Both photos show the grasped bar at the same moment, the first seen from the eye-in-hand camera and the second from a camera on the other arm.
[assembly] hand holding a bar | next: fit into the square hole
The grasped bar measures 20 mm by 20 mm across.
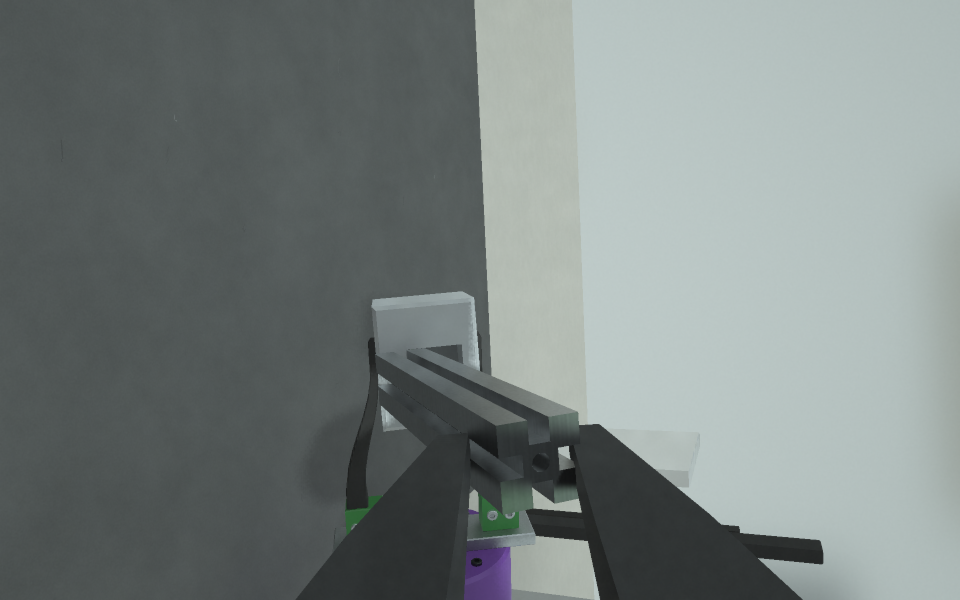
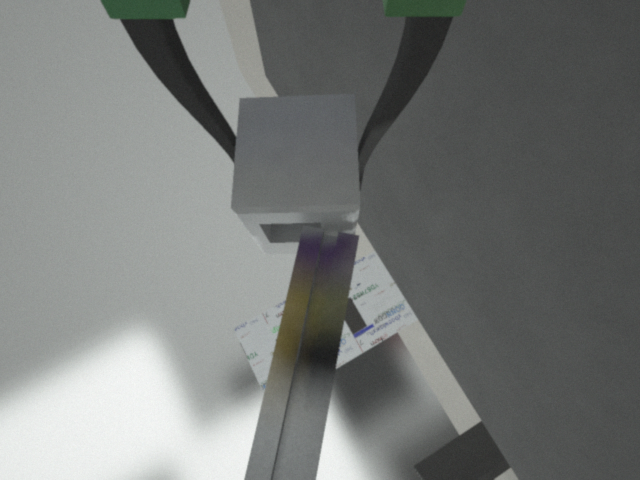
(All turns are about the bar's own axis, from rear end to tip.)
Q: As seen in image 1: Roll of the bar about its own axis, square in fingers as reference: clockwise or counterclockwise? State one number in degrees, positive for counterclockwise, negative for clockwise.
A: 0
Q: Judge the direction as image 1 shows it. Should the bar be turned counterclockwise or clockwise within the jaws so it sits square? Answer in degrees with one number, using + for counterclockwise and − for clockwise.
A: 0
